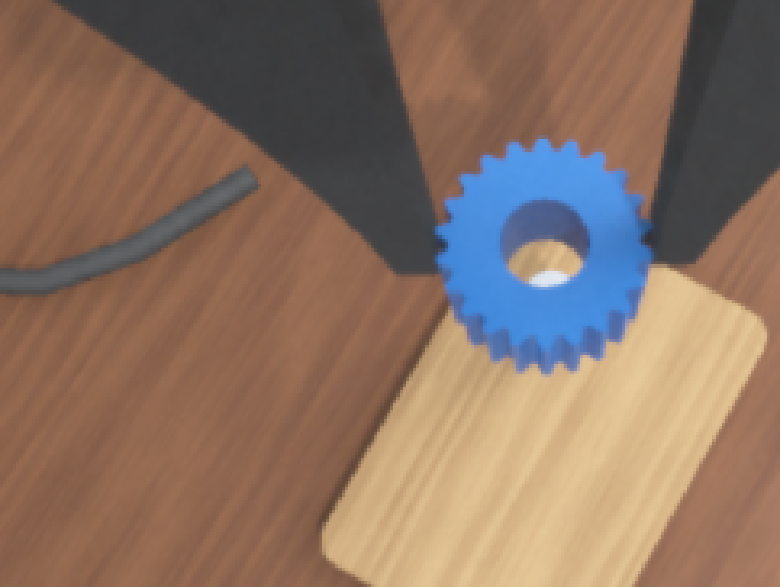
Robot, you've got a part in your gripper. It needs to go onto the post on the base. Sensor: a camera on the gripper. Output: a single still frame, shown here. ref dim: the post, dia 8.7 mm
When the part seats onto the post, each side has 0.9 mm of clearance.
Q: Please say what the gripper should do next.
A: Shift the part 5 mm up in the image. Then push it straight on.
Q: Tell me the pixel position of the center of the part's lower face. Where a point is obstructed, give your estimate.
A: (545, 279)
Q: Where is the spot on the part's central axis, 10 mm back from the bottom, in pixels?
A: (544, 255)
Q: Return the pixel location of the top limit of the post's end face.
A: (550, 271)
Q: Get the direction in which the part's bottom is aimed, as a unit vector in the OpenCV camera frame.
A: [0.04, 0.11, 0.99]
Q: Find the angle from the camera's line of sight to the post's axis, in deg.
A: 15
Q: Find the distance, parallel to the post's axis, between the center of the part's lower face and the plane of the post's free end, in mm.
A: Unclear from nearly end-on: roughly 16 to 35 mm. A side view would help.
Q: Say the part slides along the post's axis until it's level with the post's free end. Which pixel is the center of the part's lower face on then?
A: (552, 328)
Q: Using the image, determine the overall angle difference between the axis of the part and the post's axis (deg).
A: 2
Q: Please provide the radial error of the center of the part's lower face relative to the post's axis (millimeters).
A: 5
